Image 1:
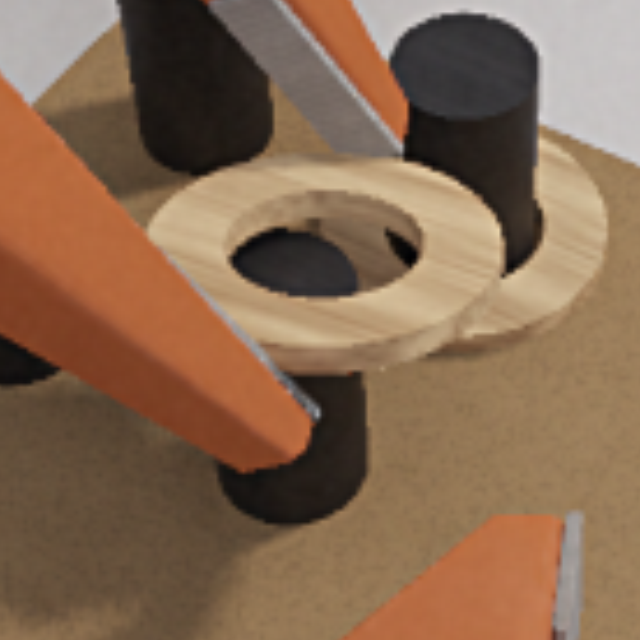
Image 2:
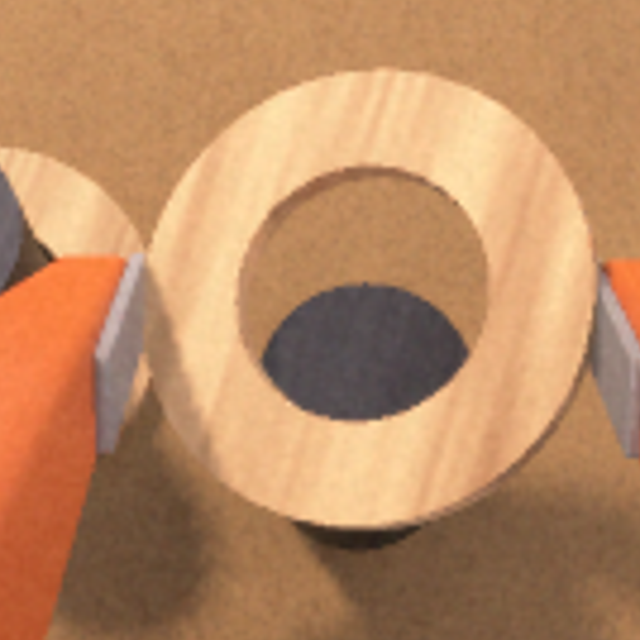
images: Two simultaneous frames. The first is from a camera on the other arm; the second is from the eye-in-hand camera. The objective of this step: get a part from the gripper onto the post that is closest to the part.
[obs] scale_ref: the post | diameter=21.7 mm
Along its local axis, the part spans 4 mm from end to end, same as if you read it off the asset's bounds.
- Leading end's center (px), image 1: (325, 270)
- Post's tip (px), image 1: (274, 291)
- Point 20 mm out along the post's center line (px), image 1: (262, 186)
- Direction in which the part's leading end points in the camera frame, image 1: [-0.06, 0.83, 0.56]
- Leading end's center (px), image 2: (371, 301)
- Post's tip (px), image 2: (366, 387)
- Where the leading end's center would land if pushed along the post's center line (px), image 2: (370, 318)
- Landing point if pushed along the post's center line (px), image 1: (327, 301)

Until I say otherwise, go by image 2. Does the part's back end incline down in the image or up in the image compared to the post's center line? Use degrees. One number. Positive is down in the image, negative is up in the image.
2

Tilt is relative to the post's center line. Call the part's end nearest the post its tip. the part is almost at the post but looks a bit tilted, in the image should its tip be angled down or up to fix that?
its tip should be angled down.

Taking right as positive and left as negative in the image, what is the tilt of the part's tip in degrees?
16°

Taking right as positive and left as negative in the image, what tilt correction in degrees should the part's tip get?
-16°

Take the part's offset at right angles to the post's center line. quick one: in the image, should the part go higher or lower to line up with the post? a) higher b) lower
b

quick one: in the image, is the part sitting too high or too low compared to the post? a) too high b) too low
a
